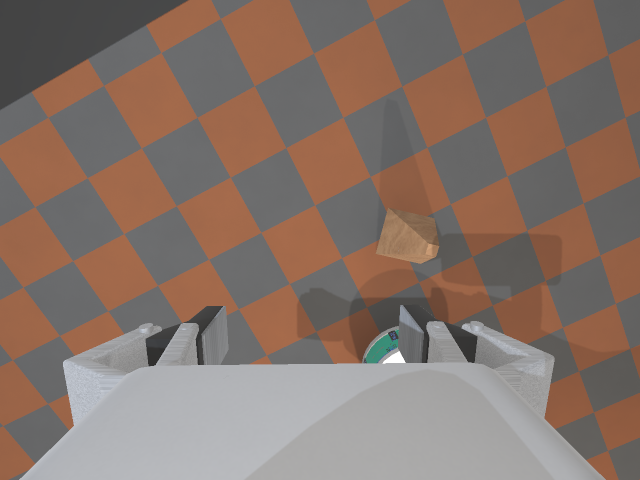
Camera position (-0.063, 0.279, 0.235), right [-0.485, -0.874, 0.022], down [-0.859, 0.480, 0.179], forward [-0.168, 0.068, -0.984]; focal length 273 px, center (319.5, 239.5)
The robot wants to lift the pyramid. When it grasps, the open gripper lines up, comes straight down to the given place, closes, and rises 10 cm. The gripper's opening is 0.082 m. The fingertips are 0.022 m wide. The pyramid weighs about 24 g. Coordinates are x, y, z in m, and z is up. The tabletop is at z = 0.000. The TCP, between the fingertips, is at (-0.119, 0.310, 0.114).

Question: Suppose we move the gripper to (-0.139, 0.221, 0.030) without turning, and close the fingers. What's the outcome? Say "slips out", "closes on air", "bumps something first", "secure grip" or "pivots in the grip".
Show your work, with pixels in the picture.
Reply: Open fingertips: (374, 241) and (479, 241)
Their height above the table: 0.030 m
Way in: clear.
The fingers overlap it by 0.027 m from their tips.
Width at the pads: 0.026 m
Once gripped, the pads press on it about 20° from head-on.
Weight: about 24 g
Center of mass: (411, 239), 0.001 m horizontally from the middle of where it's gripped
The pads can hold that.
Answer: secure grip

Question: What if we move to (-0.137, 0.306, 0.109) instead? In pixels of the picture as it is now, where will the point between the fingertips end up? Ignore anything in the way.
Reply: (339, 347)

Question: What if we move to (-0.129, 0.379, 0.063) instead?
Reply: (233, 348)
